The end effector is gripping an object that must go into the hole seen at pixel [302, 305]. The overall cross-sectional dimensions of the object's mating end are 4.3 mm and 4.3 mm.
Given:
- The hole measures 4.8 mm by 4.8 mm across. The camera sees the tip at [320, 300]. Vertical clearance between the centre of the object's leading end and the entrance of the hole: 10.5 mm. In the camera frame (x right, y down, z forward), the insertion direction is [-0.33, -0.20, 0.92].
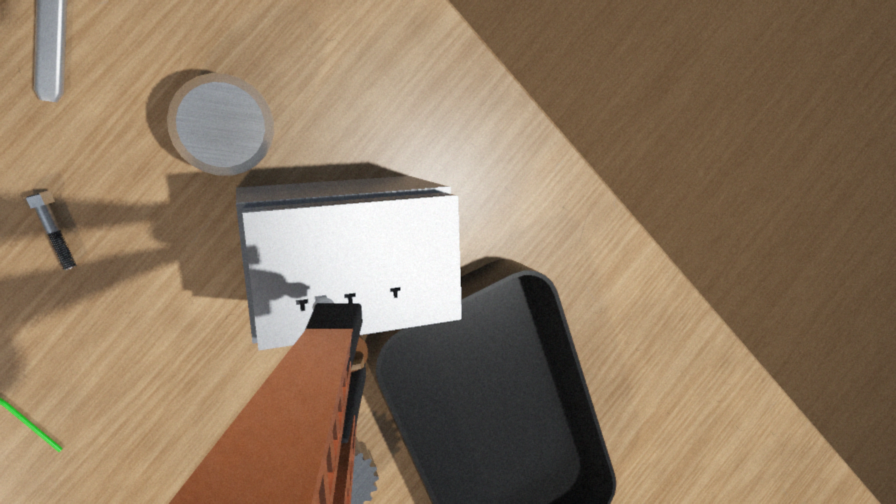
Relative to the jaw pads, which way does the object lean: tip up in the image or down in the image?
Down

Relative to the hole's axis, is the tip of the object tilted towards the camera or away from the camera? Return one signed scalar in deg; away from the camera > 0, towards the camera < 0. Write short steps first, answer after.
If it were straight, the object would be seen about 18° from end-on
It's seen about 18° from end-on
Its tail end leans 18 - 18 = 0°
So: 0

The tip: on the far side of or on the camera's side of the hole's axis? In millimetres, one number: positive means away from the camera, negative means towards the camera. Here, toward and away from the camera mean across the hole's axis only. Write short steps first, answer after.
Tip at [320, 300], hole at [302, 305]
Gap along the axis ≈ 10.5 mm
Pushed straight in, it lands at [316, 293]
Its miss has a component of 5.7 px towards the camera
Scale that way ≈ 2.45 px/mm
Offset = 5.7 / 2.45 = 2.3 mm
So: -2.3

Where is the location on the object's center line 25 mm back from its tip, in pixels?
[331, 321]

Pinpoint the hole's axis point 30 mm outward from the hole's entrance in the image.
[311, 331]

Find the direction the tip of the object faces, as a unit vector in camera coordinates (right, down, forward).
[-0.34, -0.19, 0.92]

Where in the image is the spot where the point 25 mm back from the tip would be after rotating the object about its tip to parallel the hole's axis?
[330, 322]

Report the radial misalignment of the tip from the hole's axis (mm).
7.2
